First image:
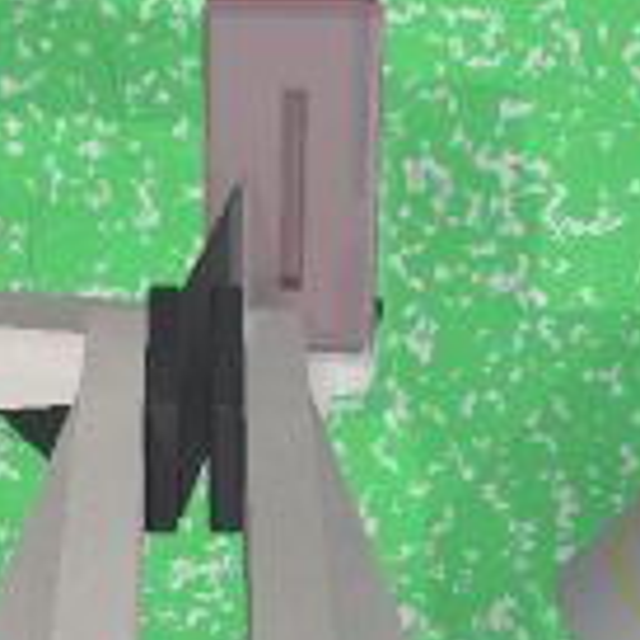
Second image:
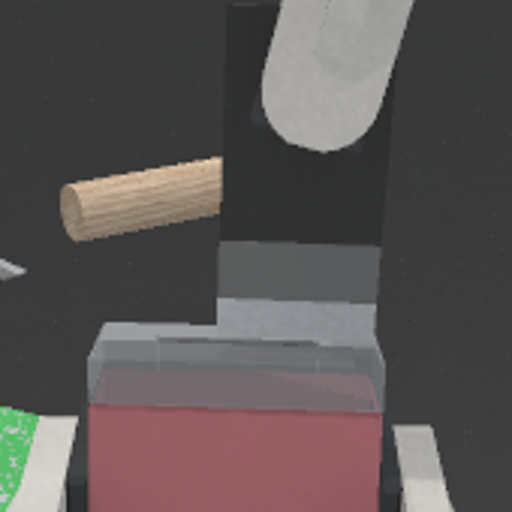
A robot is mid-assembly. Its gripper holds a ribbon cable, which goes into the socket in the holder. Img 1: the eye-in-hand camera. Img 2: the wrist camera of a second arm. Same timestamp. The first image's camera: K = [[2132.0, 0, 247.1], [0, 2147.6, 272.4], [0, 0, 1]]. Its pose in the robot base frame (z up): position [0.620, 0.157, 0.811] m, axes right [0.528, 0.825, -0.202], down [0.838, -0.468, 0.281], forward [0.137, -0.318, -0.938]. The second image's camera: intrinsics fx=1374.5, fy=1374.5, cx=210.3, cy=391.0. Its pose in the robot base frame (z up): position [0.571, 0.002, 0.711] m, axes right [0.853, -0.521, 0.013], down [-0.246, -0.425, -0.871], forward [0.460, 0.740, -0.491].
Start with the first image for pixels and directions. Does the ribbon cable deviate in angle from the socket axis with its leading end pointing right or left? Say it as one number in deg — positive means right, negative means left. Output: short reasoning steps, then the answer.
Leading end at (244, 266)
30 mm back along its center line: (186, 396)
If it were straight, that would be at (253, 394)
The difference has a component of 67.6 px left
At about 14.68 px/mm, that's 67.6 / 14.68 = 4.6 mm
Its back end leans asin(4.6 / 30) = 9° that way, so its leading end points right
=> +9
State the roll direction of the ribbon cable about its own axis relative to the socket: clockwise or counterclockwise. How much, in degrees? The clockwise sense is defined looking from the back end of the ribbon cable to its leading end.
0°
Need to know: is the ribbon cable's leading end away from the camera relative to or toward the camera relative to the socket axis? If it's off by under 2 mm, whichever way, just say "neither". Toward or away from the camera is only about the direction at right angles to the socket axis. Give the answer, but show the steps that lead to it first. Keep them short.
The first image: leading end at (244, 266), socket at (292, 193)
The second image: leading end at (294, 337), socket at (237, 341)
Let g be the gap along the axis, d the offset away from the first image's camera, and s the offset to the right in the first image
s ≈ -4.5 mm
In the first image it looks 5.2 mm out along the axis: 0.26 g + 0.96 d + 0.05 s = 5.2
In the second image it looks 0.6 mm out along the axis: 0.97 g + 0.03 d + 0.25 s = 0.6
Solving: g = 1.6 mm, d = 5.2 mm
=> away
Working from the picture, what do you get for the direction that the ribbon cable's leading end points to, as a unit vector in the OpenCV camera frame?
[0.13, -0.30, 0.95]
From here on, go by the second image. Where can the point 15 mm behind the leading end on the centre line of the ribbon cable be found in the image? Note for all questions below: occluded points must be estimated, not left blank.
(303, 193)
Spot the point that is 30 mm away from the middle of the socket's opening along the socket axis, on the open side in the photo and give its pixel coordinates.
(246, 43)
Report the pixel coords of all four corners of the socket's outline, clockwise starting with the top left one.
(157, 337), (317, 341), (318, 345), (156, 341)
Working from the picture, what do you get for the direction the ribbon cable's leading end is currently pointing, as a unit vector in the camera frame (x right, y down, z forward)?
[-0.03, 0.90, 0.43]
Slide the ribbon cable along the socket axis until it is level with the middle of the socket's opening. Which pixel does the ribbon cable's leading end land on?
(293, 352)
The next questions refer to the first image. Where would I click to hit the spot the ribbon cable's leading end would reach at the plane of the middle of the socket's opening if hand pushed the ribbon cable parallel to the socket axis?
(244, 260)
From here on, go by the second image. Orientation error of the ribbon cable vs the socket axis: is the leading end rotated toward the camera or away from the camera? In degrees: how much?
away, 9°
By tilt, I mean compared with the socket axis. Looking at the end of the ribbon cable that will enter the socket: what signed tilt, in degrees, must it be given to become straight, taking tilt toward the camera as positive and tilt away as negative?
9°
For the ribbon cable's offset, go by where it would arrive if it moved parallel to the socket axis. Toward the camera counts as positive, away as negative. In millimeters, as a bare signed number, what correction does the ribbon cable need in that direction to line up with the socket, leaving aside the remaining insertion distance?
-3.7
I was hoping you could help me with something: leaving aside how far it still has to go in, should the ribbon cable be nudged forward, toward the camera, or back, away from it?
back
